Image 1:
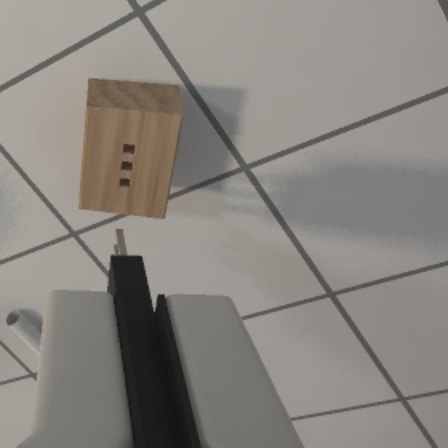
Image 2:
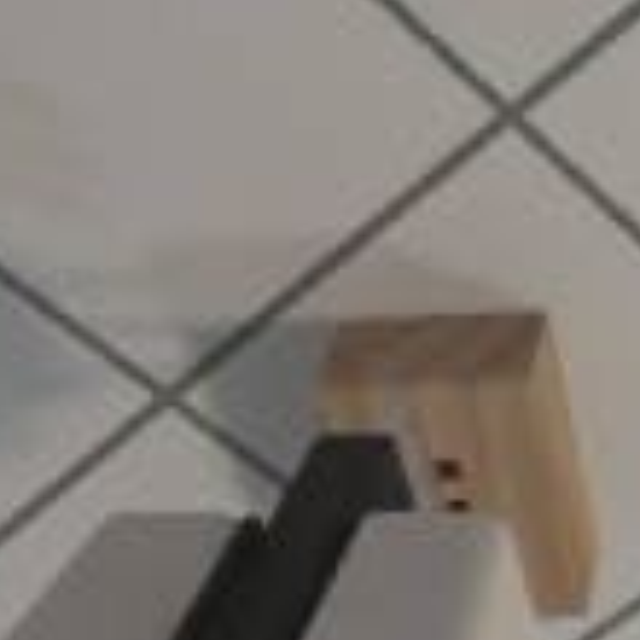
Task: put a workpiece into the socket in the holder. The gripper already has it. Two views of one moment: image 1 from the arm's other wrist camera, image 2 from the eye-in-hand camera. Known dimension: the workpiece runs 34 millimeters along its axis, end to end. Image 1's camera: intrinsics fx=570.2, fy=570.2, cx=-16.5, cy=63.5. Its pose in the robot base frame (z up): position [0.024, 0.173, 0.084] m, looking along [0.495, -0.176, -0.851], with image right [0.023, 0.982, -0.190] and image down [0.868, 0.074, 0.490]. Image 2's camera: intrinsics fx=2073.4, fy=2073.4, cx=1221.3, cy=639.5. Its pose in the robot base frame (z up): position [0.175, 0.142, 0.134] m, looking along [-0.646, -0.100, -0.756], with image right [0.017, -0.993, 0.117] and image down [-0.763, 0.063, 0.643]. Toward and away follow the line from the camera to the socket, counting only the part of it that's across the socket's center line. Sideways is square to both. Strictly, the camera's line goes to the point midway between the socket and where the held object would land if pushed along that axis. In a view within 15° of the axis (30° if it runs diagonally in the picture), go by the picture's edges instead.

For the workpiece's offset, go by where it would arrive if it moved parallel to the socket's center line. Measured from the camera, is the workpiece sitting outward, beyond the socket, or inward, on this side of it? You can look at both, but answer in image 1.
Outward

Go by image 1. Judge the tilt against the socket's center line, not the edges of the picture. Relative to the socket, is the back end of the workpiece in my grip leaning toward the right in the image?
Yes

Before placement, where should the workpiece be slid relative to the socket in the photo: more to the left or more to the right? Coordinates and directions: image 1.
It should be slid more to the right.

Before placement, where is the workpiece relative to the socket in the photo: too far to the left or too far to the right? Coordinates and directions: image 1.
It's too far to the left.

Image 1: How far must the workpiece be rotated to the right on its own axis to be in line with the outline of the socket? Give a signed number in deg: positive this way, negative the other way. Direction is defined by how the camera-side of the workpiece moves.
+1
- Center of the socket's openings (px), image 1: x=127, y=166
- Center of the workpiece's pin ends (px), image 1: x=117, y=246
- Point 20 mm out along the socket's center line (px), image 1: x=131, y=264
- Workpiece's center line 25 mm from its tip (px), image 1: x=143, y=403
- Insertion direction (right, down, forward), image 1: [0.19, -0.49, 0.85]
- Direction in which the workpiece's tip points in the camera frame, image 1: [0.07, -0.49, 0.87]
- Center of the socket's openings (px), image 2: x=456, y=510
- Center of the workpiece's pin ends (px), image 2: x=413, y=443
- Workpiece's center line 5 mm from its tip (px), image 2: x=390, y=489
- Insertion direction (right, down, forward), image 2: [-0.12, -0.64, 0.76]
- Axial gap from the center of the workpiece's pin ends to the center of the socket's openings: 7.1 mm
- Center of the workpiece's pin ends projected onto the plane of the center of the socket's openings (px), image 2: x=432, y=384
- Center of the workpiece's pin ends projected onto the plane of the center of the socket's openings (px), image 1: x=116, y=215

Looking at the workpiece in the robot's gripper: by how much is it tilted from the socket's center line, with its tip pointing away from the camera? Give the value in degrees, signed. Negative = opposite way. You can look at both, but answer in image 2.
-3
